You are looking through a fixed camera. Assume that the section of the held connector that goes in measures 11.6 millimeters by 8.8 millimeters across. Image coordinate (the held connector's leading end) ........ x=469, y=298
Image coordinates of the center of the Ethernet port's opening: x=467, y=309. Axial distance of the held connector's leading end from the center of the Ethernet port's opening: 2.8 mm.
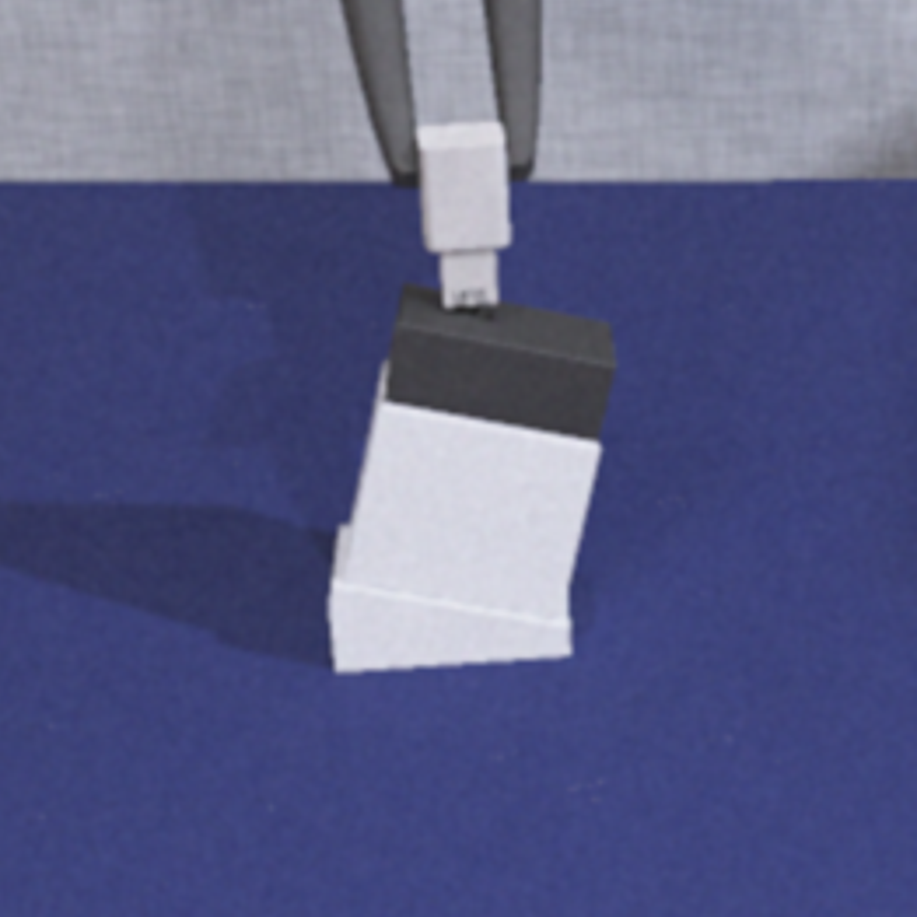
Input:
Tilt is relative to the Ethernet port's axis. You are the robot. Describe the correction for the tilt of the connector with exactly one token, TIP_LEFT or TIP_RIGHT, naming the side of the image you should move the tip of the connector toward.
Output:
TIP_LEFT
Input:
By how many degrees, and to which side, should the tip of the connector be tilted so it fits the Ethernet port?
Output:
13° to the left
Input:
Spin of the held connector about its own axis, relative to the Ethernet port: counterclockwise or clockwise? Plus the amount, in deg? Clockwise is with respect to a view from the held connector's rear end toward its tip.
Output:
Unclear from this view: somewhere between 1° counterclockwise and 33° counterclockwise. A closer look or another angle would help.
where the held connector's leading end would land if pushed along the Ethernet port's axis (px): x=467, y=309
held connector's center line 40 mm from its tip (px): x=460, y=135
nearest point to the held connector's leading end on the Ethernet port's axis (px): x=469, y=298
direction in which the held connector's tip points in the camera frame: [-0.01, 0.86, 0.51]
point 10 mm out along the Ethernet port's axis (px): x=476, y=268
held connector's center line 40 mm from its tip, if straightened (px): x=505, y=130
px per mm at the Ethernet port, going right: 4.5
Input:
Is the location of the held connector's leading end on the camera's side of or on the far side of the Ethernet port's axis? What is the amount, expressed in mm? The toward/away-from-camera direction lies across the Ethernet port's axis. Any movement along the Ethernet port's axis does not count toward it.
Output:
Hard to tell from this view: probably between 4 mm to the camera's side and 7 mm to the far side. A closer look or another angle would help.
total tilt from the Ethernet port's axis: 16°
